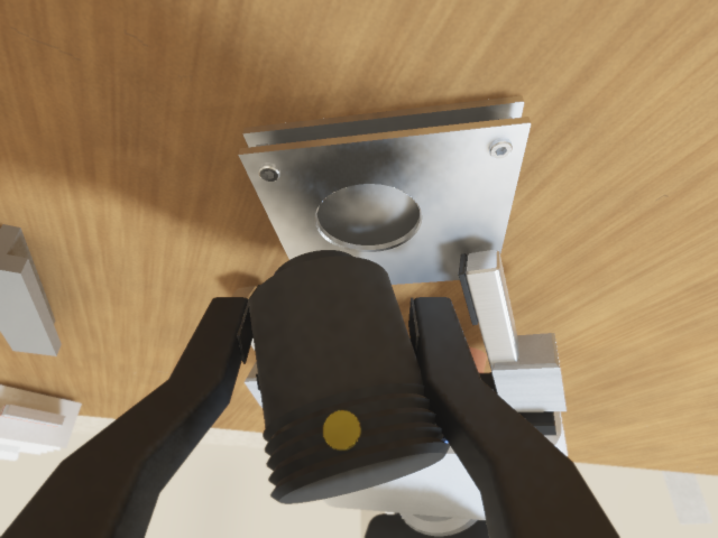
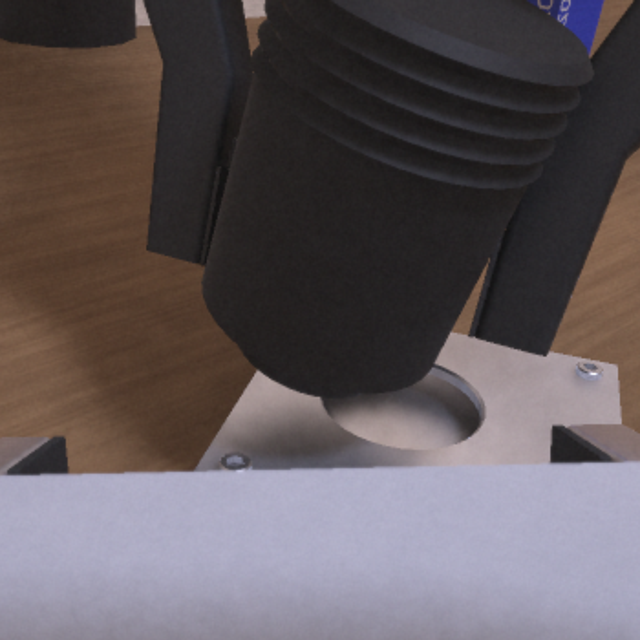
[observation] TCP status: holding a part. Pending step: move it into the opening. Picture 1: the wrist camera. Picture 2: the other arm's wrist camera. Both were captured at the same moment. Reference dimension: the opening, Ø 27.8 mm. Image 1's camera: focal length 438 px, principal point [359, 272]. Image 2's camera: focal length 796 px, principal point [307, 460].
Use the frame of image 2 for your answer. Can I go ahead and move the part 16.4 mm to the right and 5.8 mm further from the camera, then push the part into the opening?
Not yet. Tilt the part's tail end 14 degrees to the left and 4 degrees further from the camera, pivoting on its leading end. Then make that move, and push it straight in.
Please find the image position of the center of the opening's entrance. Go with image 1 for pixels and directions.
[368, 221]
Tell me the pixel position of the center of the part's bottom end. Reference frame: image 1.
[316, 277]
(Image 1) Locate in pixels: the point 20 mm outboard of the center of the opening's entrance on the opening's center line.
[369, 285]
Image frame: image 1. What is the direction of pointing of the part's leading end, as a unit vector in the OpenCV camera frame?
[-0.24, -0.82, 0.52]
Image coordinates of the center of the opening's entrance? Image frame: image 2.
[402, 398]
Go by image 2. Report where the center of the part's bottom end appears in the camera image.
[309, 346]
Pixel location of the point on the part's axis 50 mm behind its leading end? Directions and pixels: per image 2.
[437, 12]
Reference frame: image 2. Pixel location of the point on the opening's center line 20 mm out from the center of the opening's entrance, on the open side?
[421, 292]
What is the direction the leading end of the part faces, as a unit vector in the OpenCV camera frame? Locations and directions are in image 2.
[-0.30, 0.68, 0.67]
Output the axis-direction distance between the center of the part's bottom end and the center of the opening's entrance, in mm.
11.2 mm
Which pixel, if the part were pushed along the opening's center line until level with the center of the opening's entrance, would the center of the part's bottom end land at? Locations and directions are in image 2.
[303, 404]
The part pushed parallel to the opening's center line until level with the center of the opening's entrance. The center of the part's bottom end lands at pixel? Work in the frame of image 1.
[318, 243]
